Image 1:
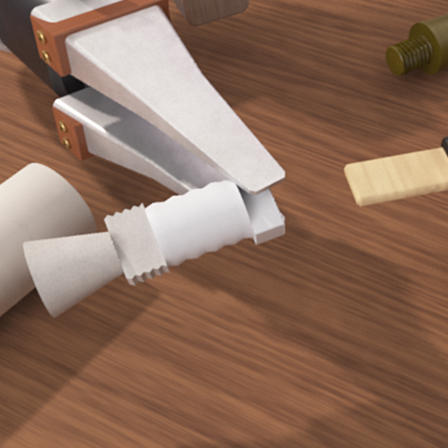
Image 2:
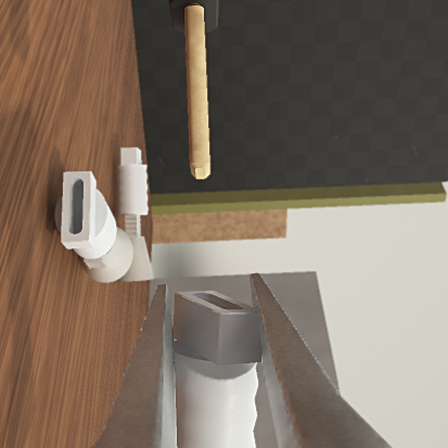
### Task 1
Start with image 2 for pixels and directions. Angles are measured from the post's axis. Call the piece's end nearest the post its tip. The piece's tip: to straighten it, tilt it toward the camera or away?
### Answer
Away, by 8°.
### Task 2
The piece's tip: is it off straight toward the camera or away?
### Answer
Toward, by 8°.
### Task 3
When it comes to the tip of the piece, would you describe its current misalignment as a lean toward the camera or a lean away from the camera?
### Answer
Toward
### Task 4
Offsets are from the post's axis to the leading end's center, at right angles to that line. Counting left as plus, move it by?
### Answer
2.5 mm
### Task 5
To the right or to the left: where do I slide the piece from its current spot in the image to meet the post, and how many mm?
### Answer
To the left, 2.5 mm
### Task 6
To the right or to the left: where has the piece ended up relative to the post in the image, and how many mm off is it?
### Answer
To the right, 2.5 mm
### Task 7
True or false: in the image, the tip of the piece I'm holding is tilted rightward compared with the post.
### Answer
True
